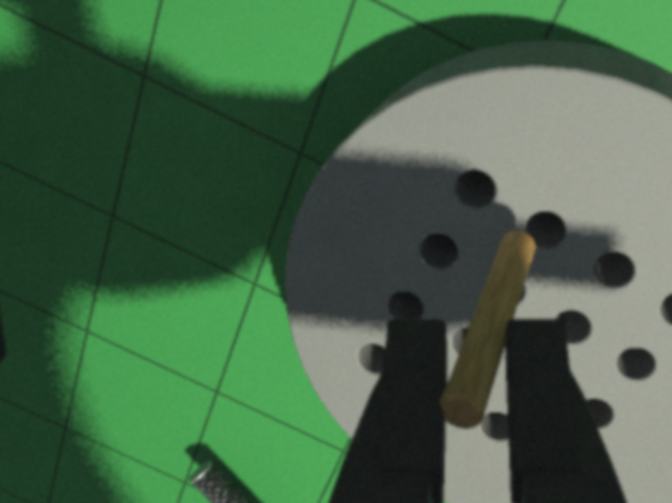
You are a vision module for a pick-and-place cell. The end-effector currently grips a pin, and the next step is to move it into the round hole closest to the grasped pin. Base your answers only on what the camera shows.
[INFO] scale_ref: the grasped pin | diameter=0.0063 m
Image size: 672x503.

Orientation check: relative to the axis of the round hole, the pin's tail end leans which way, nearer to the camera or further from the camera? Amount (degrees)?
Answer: 6° further
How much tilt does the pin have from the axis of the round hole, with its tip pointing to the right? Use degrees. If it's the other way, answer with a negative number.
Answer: 1
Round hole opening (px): [545, 230]
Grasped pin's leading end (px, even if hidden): [518, 244]
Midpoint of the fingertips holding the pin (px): [476, 339]
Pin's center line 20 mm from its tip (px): [497, 304]
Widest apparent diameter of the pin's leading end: 28 px
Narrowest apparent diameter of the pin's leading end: 24 px
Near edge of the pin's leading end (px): [521, 232]
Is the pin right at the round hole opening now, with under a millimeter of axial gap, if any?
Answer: No
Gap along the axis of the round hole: 0.8 cm
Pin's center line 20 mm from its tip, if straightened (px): [503, 295]
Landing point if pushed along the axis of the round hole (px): [523, 227]
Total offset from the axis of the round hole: 0.4 cm
